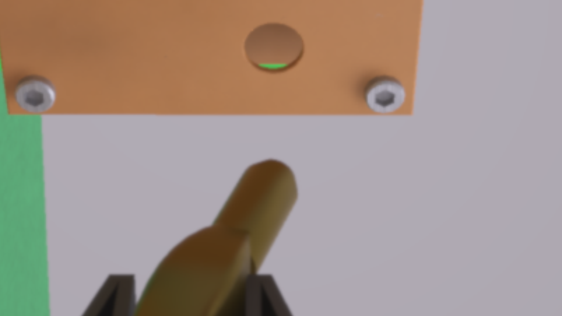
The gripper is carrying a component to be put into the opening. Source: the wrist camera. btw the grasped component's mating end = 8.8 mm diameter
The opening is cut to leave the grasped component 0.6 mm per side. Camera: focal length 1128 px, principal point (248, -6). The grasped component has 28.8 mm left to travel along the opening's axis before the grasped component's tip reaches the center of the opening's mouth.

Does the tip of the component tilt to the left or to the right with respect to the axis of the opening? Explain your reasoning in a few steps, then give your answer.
Tip at (276, 175)
20 mm back along its center line: (223, 267)
If it were straight, that would be at (279, 274)
The difference has a component of 55.8 px to the left
At about 7.46 px/mm, that's 55.8 / 7.46 = 7.5 mm
Its rear end leans asin(7.5 / 20) = 22° that way, so its tip points to the right
Answer: right

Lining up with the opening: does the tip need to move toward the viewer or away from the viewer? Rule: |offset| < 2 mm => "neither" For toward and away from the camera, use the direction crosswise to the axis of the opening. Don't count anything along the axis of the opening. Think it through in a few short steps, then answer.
Tip at (276, 175), opening at (273, 48)
Gap along the axis ≈ 28.8 mm
Pushed straight in, it lands at (273, 64)
Its miss has a component of 15.6 px away from the viewer
Scale that way ≈ 4.87 px/mm
Offset = 15.6 / 4.87 = 3.2 mm
Answer: toward
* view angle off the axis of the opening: 34 degrees
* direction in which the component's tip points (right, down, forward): [0.38, -0.49, 0.79]
